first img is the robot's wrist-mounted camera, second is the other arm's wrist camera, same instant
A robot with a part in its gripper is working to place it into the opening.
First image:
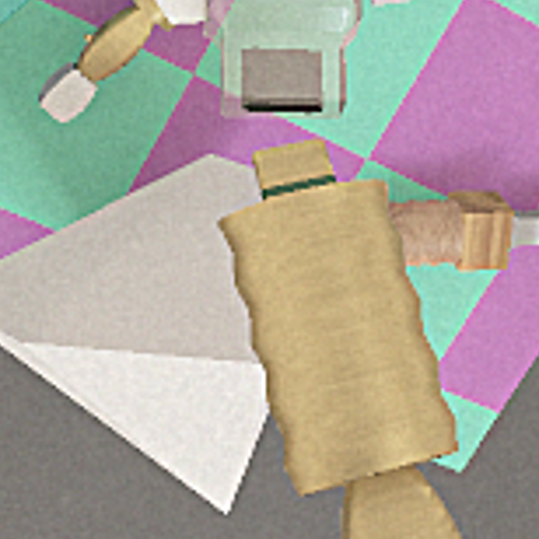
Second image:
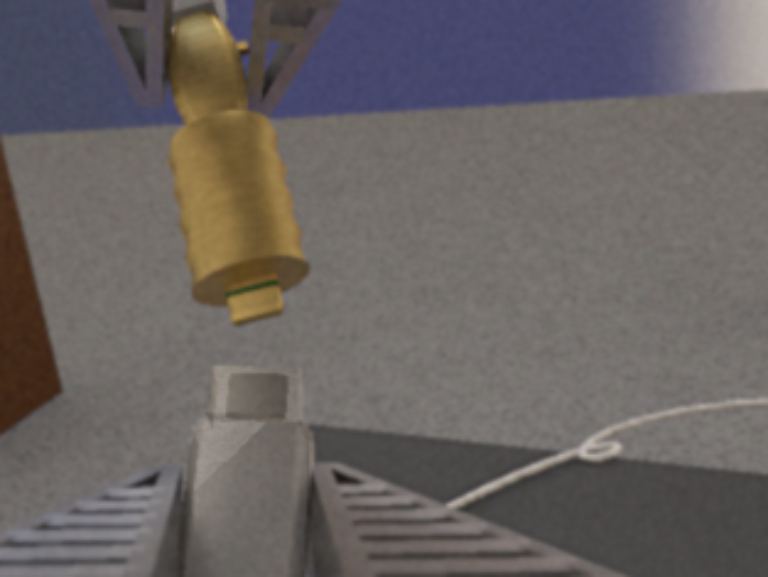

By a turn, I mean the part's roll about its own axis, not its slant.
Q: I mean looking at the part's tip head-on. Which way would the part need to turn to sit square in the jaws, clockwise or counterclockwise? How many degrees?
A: clockwise, 15°
